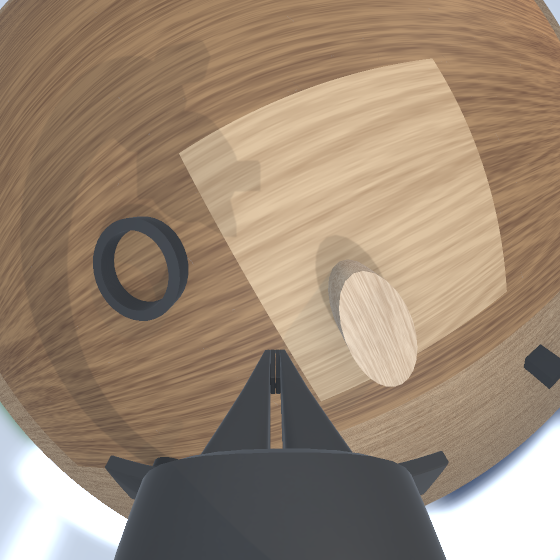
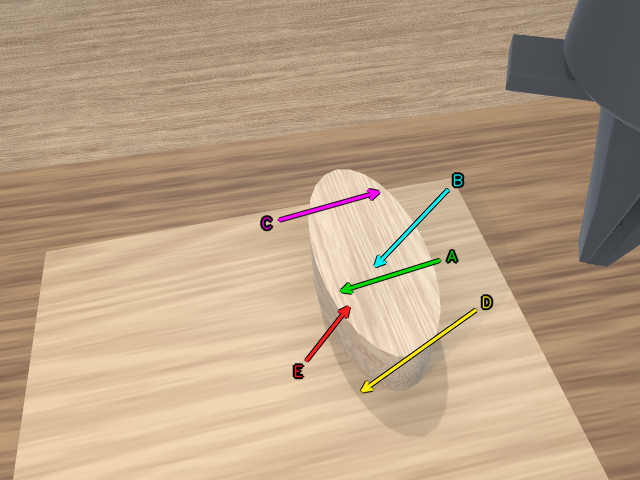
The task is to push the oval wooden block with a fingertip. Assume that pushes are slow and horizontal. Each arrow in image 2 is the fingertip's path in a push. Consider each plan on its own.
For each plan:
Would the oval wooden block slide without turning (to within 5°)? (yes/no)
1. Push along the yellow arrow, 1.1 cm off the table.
no
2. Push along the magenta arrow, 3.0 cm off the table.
no
